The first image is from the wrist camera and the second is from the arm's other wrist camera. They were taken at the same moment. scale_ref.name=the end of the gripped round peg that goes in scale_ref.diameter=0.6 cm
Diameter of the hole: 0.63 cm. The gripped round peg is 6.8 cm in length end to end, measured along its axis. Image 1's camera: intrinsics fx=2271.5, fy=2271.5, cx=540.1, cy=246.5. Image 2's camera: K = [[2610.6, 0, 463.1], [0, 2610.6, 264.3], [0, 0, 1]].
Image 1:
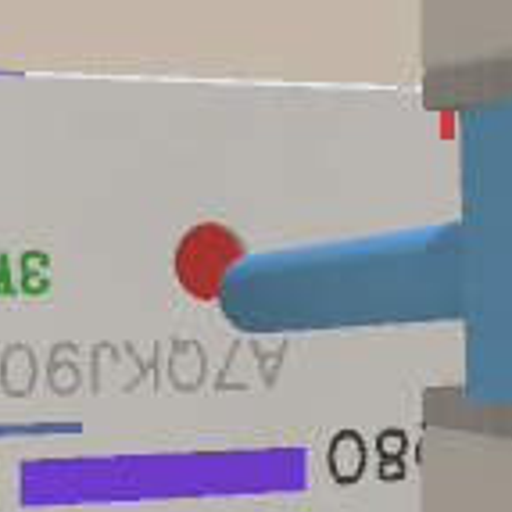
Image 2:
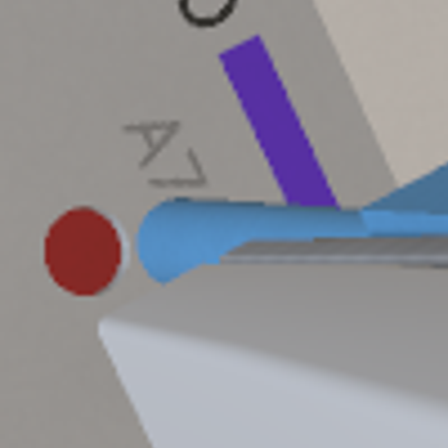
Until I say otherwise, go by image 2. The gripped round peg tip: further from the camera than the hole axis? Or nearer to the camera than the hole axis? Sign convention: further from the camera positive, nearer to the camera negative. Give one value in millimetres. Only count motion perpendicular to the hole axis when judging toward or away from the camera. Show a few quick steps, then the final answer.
Image 2: leading end at x=179, y=242, hole at x=87, y=251
Image 1: leading end at x=255, y=293, hole at x=211, y=261
Let g be the gap along the axis, d the offset away from image 2's camera, and s the offset downward in image 2
s ≈ -0.1 mm
In image 2 it looks 6.1 mm out along the axis: 0.33 g + 0.94 d = 6.1
In image 1 it looks 3.3 mm out along the axis: 0.36 g - 0.33 d - 0.87 s = 3.3
Solving: g = 11.3 mm, d = 2.5 mm
Answer: 2.5
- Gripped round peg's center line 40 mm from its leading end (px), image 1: x=480, y=267
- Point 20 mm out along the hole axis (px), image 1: x=311, y=263
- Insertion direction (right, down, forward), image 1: [-0.49, 0.00, 0.87]
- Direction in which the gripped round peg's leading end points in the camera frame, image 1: [-0.45, 0.06, 0.89]
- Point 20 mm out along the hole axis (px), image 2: x=192, y=243
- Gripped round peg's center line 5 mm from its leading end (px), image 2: x=205, y=245
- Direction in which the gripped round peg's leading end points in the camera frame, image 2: [-0.43, -0.04, 0.90]
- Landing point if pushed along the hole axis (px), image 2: x=121, y=247
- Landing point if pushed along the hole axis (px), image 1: x=201, y=291
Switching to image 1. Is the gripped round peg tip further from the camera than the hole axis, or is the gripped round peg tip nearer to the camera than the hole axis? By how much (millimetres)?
Nearer, 0.8 mm
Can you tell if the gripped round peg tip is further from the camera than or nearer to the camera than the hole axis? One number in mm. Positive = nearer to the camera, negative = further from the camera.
0.8
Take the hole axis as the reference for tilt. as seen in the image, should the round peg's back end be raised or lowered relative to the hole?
it should be lowered.
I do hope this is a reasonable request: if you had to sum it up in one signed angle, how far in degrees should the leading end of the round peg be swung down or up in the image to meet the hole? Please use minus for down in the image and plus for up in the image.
+3°
